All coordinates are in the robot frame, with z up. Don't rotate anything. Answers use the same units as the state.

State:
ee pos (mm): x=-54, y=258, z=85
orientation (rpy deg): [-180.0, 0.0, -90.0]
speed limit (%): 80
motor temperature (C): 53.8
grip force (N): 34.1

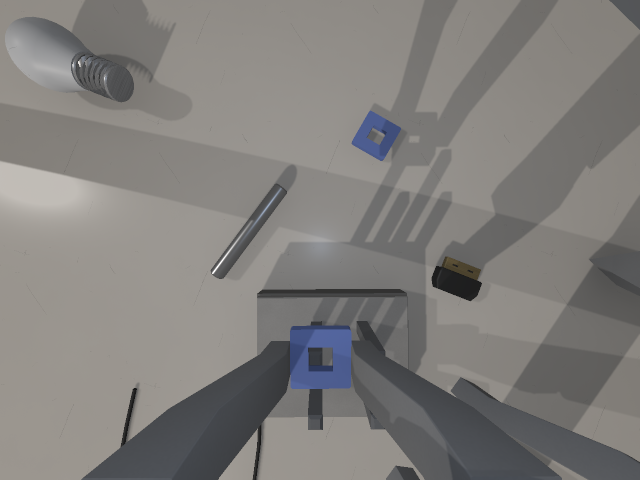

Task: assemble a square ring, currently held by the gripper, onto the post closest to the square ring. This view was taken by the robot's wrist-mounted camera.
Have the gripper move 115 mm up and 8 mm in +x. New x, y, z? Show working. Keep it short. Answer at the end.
Now at x=-54, y=258, z=85
Move by x=8, y=0, z=115
x: -54 + 8 = -46
y: 258 + 0 = 258
z: 85 + 115 = 200
=> x=-46, y=258, z=200

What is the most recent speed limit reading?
80%
